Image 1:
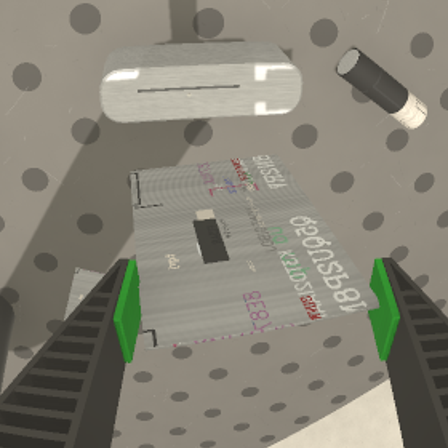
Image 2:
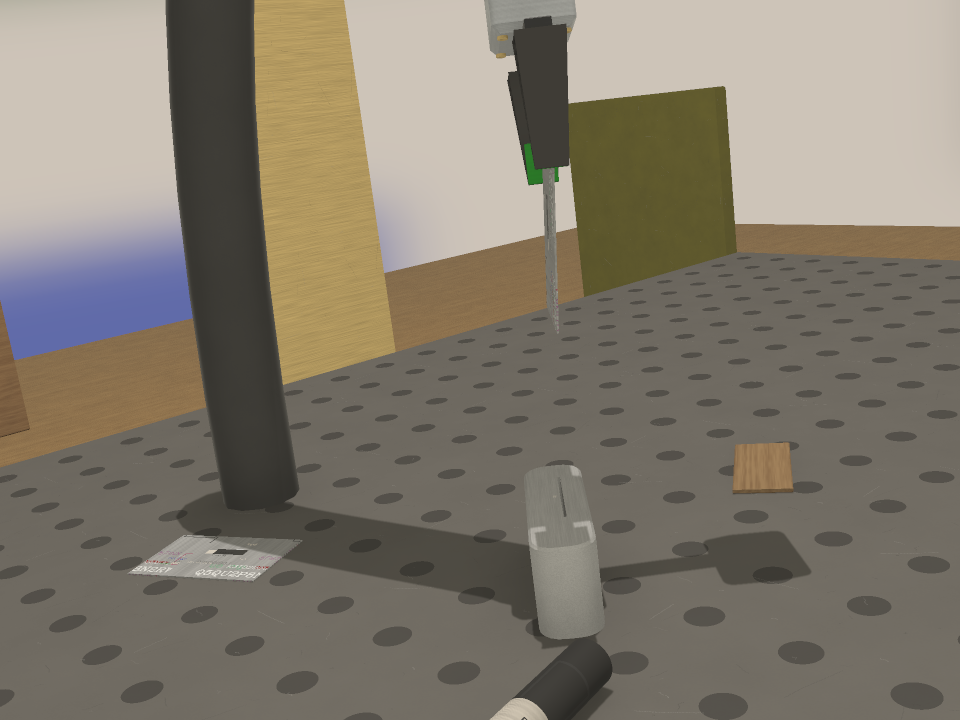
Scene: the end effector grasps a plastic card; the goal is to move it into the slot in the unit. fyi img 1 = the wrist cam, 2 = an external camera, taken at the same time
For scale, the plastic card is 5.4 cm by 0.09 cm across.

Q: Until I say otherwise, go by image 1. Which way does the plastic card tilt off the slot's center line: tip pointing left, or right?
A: left
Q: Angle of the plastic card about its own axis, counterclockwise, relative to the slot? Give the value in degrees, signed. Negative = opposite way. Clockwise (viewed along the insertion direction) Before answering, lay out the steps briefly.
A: Across its tip, its midline runs from [134, 171] to [273, 155]
Matched to the slot, that would run from [134, 169] to [273, 157]
So it's rolled about 2° counterclockwise
Final answer: +2
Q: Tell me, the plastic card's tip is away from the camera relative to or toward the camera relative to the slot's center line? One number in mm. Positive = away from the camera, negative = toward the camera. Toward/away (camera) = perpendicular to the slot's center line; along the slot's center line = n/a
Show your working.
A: Image 1: tip at [205, 163], slot at [189, 88]
Image 2: tip at [552, 319], slot at [561, 495]
Let g be the gap along the axis, d the offset away from image 1's camera, and s the offset to the right in image 1
s ≈ -0.8 mm
In image 1 it looks 27.5 mm out along the axis: 0.36 g + 0.93 d = 27.5
In image 2 it looks 84.5 mm out along the axis: 0.93 g - 0.08 d - 0.36 s = 84.5
Solving: g = 90.1 mm, d = -5.3 mm
Final answer: -5.3
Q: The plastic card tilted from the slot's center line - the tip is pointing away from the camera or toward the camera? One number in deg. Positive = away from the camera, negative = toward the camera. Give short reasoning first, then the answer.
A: If it were straight, the plastic card would be seen about 30° from end-on
It's seen about 27° from end-on
Its rear end leans 30 - 27 = 3° toward the camera, so its tip points away from the camera
Final answer: +3
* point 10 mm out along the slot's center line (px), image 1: [190, 95]
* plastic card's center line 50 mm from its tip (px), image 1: [234, 239]
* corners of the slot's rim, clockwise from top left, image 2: [557, 477], [560, 477], [566, 515], [563, 516]
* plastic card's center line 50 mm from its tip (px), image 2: [549, 216]
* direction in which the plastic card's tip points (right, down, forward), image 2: [0.05, 0.96, 0.27]
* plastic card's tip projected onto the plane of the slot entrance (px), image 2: [571, 493]
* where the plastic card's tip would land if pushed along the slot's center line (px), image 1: [185, 79]
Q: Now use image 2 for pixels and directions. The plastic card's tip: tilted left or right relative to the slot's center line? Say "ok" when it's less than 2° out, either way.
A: left
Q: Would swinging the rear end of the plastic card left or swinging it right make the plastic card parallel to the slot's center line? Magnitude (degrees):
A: left, 4°
